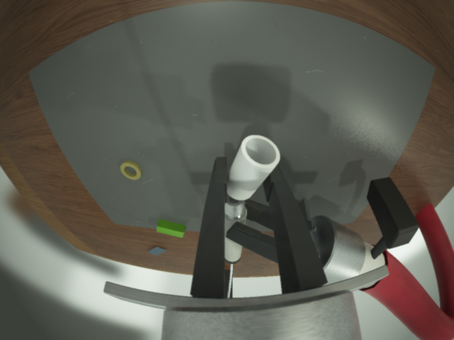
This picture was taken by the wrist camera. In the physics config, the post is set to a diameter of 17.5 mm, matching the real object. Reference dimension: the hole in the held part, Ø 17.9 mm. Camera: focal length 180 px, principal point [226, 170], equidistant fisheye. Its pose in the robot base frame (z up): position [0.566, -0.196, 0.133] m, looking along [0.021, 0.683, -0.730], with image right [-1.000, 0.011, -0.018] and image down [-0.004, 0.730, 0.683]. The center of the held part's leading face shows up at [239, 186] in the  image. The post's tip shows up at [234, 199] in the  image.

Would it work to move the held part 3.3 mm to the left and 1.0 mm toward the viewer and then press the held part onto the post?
No. Tilt the held part's rear end 14 degrees to the left and 16 degrees away from the viewer, pivoting on its leading end. Then make that move, and guide it straight on.
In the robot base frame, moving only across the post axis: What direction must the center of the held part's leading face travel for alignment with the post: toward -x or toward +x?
+x
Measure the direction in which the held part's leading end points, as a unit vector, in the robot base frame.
[0.23, 0.94, -0.25]
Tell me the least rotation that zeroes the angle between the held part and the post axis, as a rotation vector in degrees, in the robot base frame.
[16, 0, 14]
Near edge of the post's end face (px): [233, 206]
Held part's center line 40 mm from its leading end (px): [259, 153]
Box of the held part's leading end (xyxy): [224, 173, 253, 200]
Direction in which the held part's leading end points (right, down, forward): [-0.22, 0.52, 0.83]
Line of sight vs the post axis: 39 degrees
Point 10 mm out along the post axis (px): [234, 190]
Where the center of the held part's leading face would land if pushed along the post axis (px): [238, 198]
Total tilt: 21 degrees
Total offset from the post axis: 3.4 mm
